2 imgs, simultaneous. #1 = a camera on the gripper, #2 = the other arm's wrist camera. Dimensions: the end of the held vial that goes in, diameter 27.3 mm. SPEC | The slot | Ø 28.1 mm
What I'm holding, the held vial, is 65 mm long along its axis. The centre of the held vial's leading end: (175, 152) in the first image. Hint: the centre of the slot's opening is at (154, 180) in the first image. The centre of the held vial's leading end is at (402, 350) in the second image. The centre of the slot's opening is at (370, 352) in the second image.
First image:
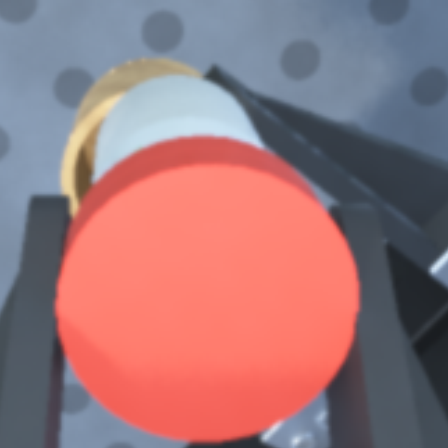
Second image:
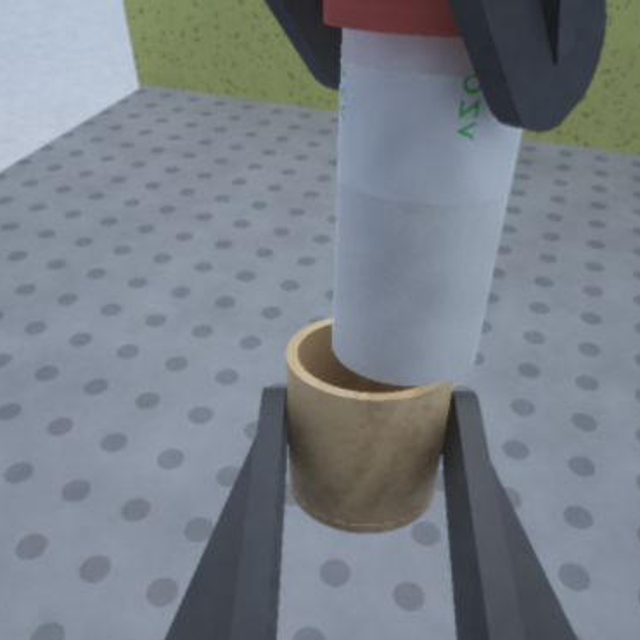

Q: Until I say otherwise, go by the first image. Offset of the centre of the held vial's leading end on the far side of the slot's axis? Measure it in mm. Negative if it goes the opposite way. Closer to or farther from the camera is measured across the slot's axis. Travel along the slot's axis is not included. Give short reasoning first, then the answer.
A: The first image: tip at (175, 152), slot at (154, 180)
The second image: tip at (402, 350), slot at (370, 352)
Let g be the gap along the axis, d the offset away from the first image's camera, and s the offset to the right in the first image
s ≈ 4.0 mm
In the first image it looks -4.6 mm out along the axis: 0.28 g + 0.96 d - 0.04 s = -4.6
In the second image it looks 0.9 mm out along the axis: 0.87 g - 0.37 d - 0.33 s = 0.9
Solving: g = 0.5 mm, d = -4.8 mm
=> -4.8
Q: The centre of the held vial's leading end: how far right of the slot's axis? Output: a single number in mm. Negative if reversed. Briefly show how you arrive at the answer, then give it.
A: Tip at (175, 152), slot at (154, 180)
Gap along the axis ≈ 0.5 mm
Pushed straight in, it lands at (175, 152)
Its miss has a component of 23.0 px right
Scale that way ≈ 5.79 px/mm
Offset = 23.0 / 5.79 = 4.0 mm
=> 4.0
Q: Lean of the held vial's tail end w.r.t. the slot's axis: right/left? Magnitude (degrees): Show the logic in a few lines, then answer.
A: Tip at (175, 152)
50 mm back along its center line: (197, 259)
If it were straight, that would be at (186, 254)
The difference has a component of 10.5 px right
At about 8.14 px/mm, that's 10.5 / 8.14 = 1.3 mm
Its tail end leans asin(1.3 / 50) = 1° that way, so its tip points left
=> 1° right
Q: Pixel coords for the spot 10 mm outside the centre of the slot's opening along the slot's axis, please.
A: (154, 196)
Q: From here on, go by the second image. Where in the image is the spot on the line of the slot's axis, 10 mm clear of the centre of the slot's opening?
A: (373, 304)
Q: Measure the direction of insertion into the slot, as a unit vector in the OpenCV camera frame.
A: [-0.02, 0.82, 0.58]
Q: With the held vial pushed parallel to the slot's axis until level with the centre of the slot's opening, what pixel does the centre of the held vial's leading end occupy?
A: (402, 352)
